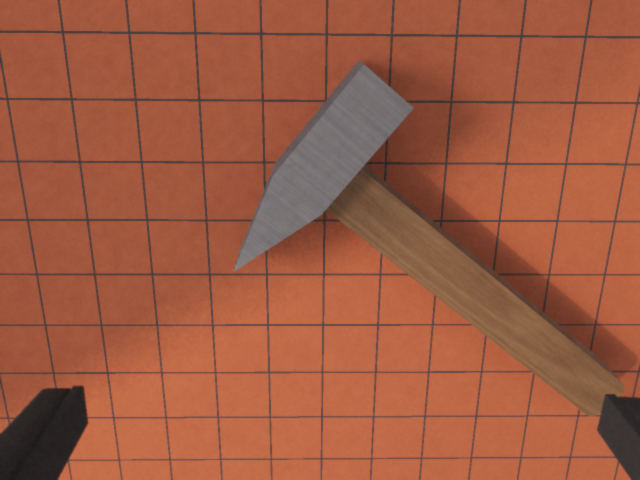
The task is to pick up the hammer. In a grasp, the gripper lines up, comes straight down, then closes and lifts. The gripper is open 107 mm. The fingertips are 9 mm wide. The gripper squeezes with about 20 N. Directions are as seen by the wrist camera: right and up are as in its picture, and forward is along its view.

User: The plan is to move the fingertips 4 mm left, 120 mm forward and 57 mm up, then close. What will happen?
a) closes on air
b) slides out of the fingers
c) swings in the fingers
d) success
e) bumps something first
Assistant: a

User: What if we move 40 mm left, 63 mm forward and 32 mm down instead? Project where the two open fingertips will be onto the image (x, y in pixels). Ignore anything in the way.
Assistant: [36, 451] and [379, 455]

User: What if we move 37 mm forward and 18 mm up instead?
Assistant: [141, 298] and [536, 306]
